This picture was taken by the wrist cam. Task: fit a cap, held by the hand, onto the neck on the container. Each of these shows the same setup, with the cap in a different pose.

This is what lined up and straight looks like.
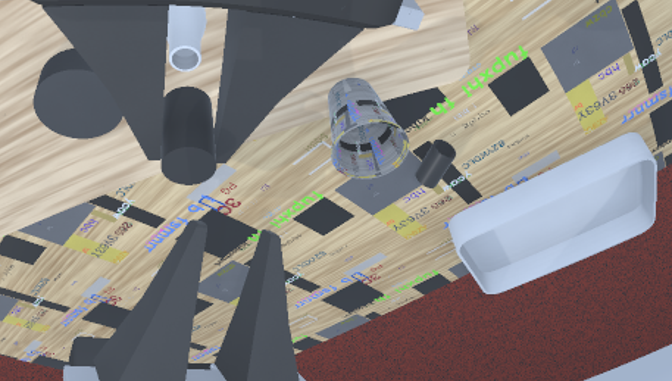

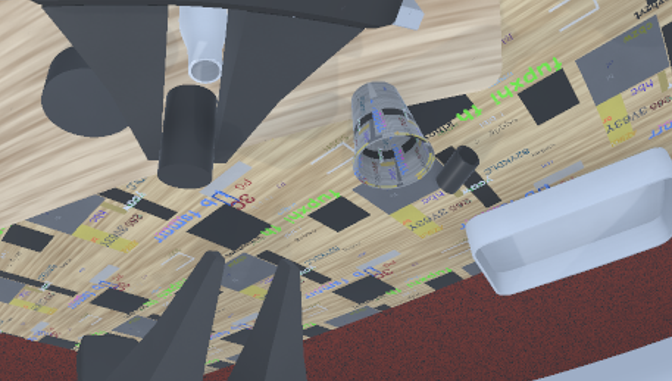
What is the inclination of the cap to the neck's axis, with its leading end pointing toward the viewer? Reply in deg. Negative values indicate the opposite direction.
11

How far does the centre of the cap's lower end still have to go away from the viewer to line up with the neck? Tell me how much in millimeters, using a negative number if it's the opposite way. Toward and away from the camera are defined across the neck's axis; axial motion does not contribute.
1
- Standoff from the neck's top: 16 mm

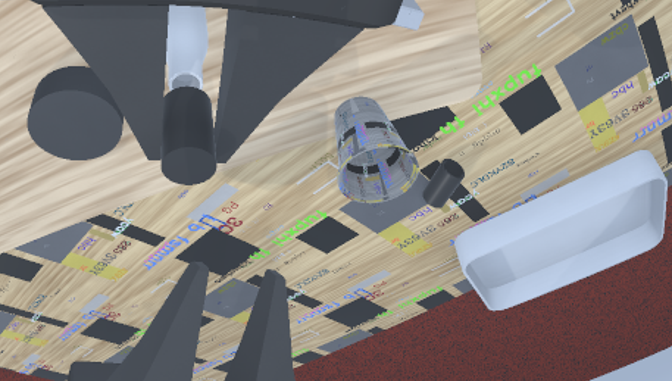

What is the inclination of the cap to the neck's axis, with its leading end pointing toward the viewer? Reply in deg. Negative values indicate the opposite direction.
0

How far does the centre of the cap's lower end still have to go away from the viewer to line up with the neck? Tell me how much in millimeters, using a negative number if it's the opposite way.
0
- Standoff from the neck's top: 12 mm

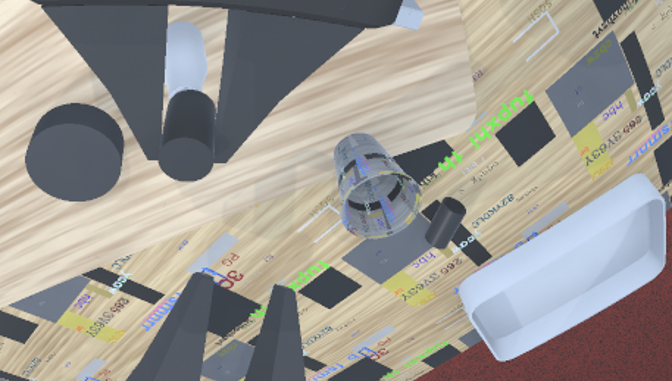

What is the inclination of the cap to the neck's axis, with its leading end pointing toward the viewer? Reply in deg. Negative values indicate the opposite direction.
1

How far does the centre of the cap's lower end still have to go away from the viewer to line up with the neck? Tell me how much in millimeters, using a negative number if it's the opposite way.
0
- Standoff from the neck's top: 6 mm

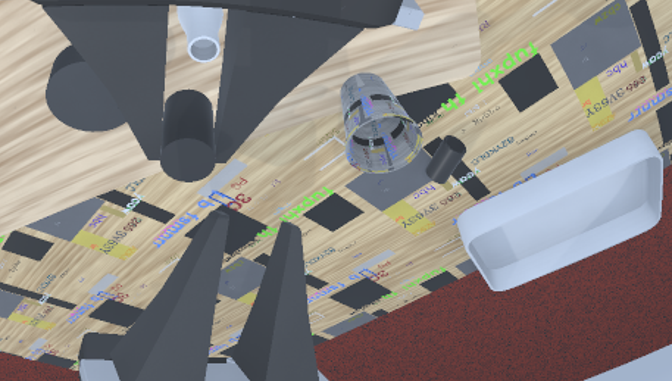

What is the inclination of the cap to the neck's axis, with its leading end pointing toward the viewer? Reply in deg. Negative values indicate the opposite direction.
-8

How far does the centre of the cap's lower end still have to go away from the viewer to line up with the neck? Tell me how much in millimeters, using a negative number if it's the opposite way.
-6
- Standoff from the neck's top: 30 mm

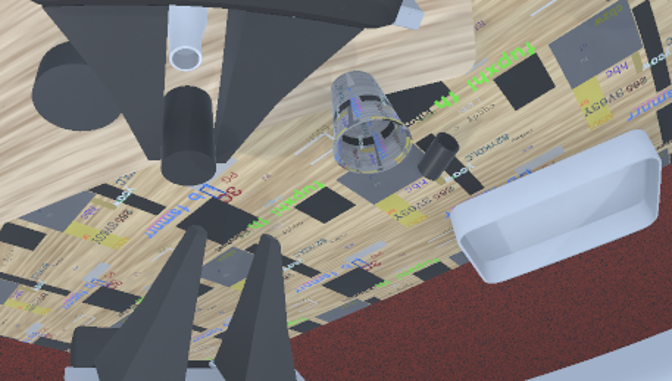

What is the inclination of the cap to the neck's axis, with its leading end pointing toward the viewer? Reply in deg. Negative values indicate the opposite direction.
0

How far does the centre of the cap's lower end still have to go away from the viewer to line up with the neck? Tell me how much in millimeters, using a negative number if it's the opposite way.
0
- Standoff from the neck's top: 26 mm
